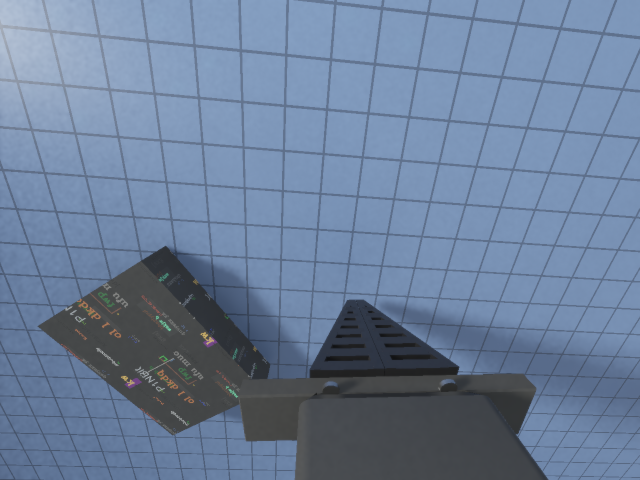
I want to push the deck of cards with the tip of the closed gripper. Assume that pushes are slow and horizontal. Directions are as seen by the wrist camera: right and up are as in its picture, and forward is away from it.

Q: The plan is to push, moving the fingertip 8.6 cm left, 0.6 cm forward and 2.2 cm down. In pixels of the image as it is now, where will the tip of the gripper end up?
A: [200, 339]

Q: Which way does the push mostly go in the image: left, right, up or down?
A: left

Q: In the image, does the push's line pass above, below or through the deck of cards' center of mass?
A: Through it

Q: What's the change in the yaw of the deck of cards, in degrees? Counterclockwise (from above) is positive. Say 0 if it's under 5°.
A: 0

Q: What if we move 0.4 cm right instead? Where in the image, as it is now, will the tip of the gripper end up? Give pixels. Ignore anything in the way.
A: [362, 303]
